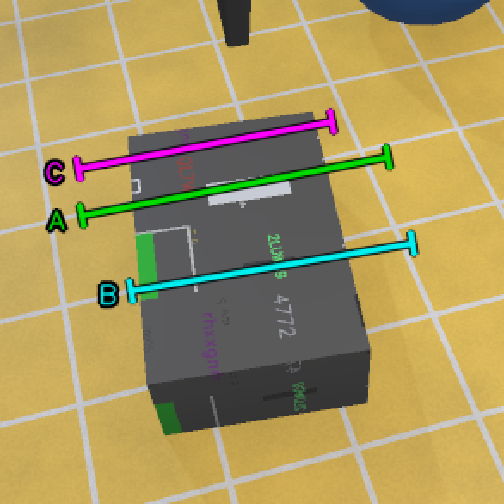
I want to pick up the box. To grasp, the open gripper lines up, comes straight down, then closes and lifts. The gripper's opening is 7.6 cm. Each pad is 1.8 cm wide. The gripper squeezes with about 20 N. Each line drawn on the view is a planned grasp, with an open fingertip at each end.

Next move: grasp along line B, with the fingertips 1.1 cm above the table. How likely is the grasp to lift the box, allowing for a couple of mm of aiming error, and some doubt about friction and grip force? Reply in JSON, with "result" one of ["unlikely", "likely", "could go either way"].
{"result": "likely"}
